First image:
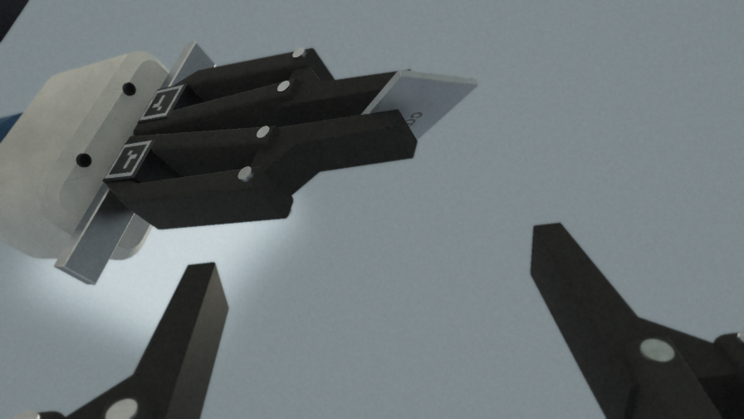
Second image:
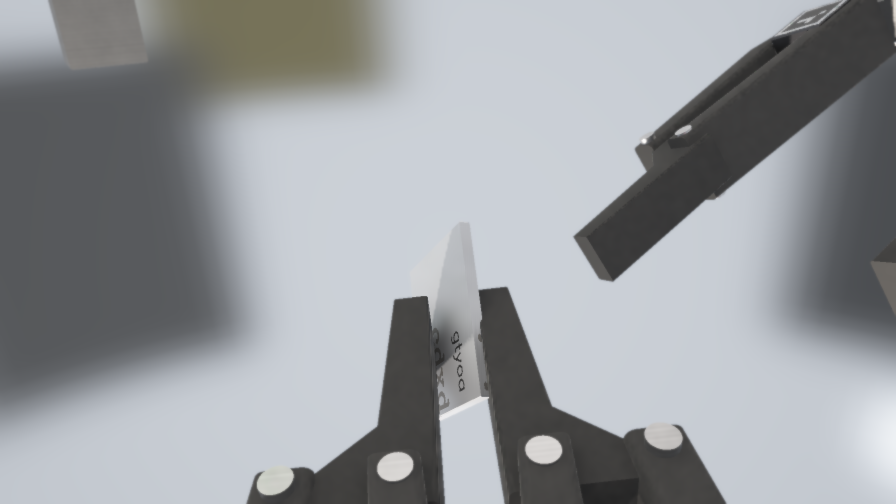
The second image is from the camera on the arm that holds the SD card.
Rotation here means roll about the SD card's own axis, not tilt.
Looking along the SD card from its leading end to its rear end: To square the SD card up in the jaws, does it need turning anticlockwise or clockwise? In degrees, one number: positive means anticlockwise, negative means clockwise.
-28

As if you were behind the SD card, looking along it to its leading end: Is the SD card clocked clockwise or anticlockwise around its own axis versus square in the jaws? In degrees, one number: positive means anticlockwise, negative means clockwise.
-28

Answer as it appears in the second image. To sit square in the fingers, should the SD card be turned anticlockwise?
yes

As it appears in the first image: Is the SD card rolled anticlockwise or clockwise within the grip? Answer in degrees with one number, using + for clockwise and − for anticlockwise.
-28

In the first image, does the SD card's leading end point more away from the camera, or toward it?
toward
